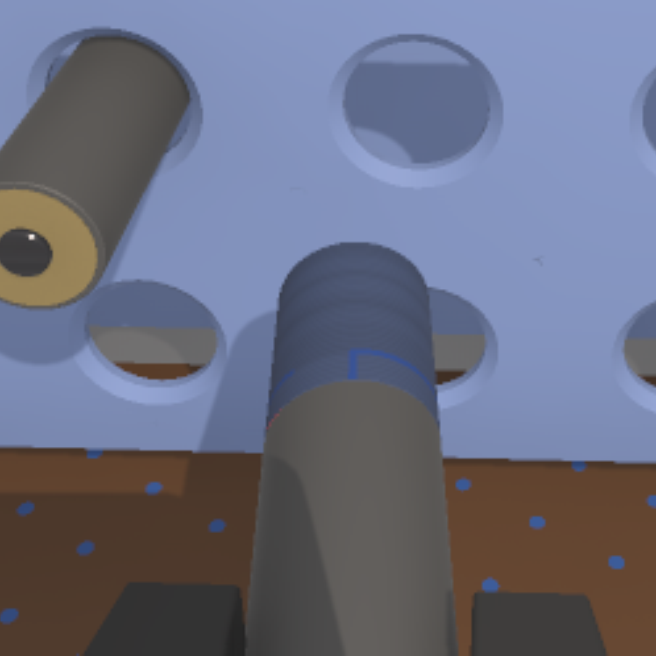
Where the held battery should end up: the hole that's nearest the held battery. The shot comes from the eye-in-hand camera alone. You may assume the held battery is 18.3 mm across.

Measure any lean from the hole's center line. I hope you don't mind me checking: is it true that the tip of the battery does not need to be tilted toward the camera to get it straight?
No
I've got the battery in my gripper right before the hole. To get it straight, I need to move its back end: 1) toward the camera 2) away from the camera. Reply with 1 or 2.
2
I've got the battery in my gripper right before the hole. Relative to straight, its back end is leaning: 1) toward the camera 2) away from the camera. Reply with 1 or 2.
1
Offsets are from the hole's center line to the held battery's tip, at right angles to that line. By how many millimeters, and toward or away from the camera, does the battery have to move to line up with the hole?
9.9 mm toward the camera.
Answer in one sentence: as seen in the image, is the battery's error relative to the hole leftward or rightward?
Its error is leftward.
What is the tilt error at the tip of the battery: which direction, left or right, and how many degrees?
Left, 6.5°
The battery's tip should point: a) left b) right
b
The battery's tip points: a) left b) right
a
